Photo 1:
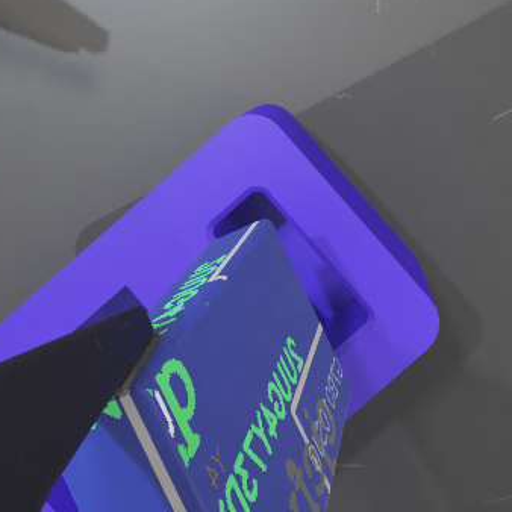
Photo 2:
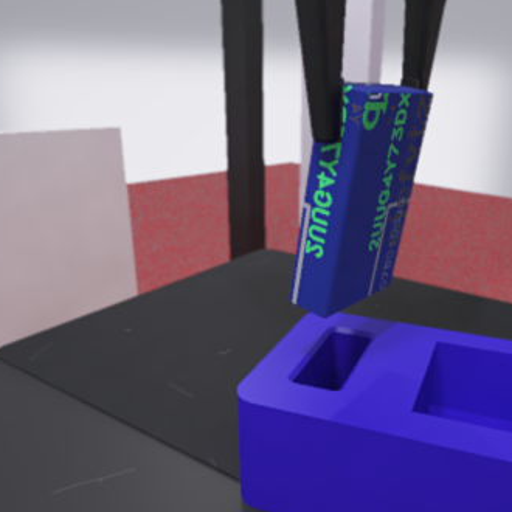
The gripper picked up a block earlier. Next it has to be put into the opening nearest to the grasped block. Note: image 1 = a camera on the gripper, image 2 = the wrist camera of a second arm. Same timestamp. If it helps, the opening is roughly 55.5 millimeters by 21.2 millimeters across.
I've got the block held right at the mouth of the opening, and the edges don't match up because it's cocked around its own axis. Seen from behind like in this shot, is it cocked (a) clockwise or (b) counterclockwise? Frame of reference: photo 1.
a
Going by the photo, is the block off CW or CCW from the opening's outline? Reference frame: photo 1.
It's off 16° CW.
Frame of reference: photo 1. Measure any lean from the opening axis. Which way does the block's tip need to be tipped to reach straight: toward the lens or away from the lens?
Away from the lens, by 6°.
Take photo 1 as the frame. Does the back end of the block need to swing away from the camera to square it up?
No
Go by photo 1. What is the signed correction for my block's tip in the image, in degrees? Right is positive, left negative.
-6°
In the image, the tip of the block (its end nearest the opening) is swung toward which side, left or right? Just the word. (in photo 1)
right
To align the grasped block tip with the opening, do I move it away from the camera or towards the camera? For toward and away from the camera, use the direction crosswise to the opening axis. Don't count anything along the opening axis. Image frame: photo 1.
Towards
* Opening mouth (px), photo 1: x=290, y=275
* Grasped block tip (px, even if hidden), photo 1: x=279, y=317
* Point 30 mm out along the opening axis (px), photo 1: x=282, y=308
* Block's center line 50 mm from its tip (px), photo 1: x=229, y=424
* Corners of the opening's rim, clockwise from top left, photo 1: x=207, y=232, x=257, y=188, x=372, y=319, x=322, y=363
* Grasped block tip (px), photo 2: x=342, y=292
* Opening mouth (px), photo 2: x=335, y=355
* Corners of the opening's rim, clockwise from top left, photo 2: x=332, y=327, x=373, y=334, x=338, y=389, x=290, y=379
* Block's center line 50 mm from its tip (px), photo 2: x=364, y=181
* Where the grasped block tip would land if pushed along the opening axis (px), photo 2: x=340, y=354
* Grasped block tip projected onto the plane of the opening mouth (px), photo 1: x=288, y=283
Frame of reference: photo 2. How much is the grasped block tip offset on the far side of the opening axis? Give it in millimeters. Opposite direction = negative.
+0.7
